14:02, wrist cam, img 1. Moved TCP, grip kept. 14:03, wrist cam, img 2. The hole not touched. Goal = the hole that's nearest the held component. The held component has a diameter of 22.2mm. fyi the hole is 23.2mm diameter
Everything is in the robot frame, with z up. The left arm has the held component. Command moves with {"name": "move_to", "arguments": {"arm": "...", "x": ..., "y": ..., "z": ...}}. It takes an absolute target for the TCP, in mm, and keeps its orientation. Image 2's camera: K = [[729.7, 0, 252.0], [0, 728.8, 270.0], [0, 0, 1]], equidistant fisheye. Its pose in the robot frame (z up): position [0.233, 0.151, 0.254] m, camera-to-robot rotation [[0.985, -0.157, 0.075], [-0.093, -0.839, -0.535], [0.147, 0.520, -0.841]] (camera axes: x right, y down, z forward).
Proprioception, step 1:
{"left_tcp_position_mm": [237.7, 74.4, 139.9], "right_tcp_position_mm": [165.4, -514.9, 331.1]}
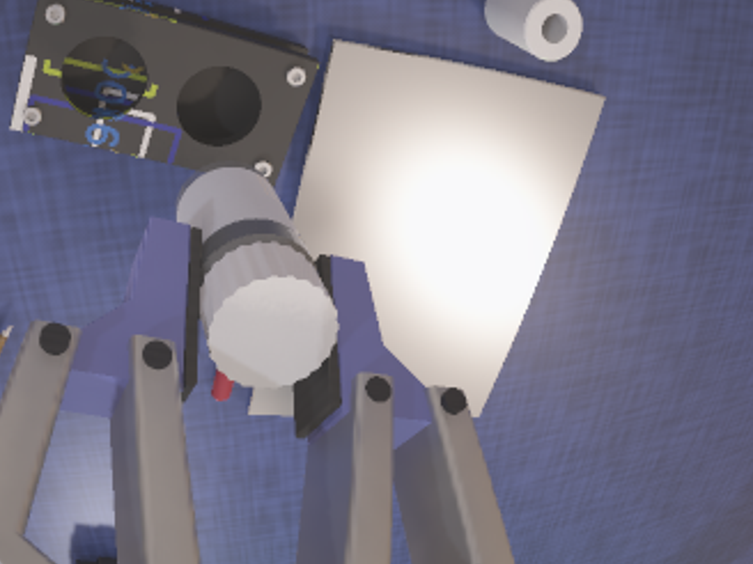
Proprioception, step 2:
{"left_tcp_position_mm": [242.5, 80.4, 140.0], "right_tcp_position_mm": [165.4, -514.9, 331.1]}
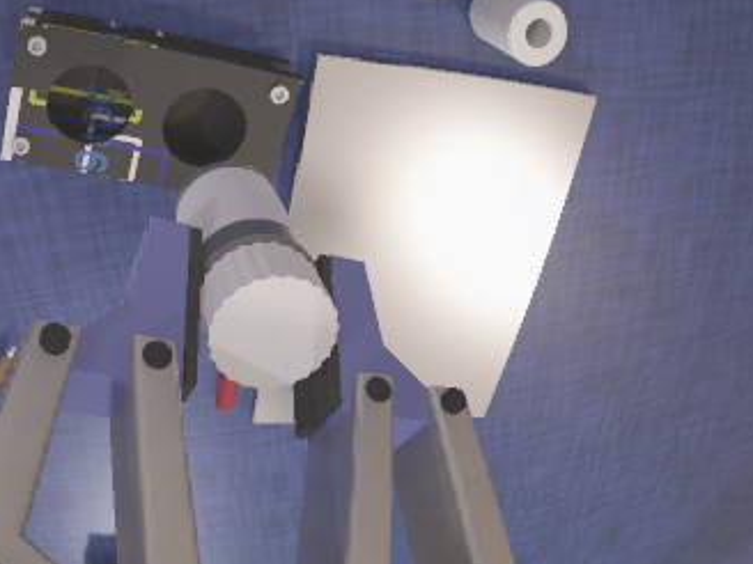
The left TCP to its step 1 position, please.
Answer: {"name": "move_to", "arguments": {"arm": "left", "x": 237.7, "y": 74.4, "z": 139.9}}

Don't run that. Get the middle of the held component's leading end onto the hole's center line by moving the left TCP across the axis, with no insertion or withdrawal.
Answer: {"name": "move_to", "arguments": {"arm": "left", "x": 242.2, "y": 81.9, "z": 140.0}}

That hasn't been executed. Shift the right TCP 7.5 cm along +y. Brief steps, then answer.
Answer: Now at [165.4, -514.9, 331.1]
Move by [0.0, 75.0, 0.0]
x: 165.4 + 0.0 = 165.4
y: -514.9 + 75.0 = -439.9
z: 331.1 + 0.0 = 331.1
So: {"name": "move_to", "arguments": {"arm": "right", "x": 165.4, "y": -439.9, "z": 331.1}}
